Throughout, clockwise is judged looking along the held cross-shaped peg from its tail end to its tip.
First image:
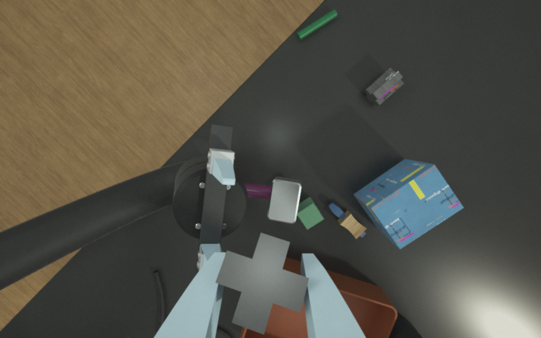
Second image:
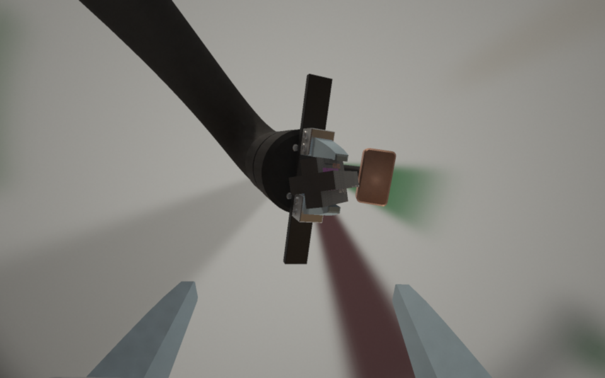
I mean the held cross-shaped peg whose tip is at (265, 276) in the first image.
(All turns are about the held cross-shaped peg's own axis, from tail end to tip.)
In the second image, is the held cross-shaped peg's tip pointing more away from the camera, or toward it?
toward
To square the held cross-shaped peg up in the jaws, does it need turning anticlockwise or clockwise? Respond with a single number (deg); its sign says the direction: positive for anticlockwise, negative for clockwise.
16.9
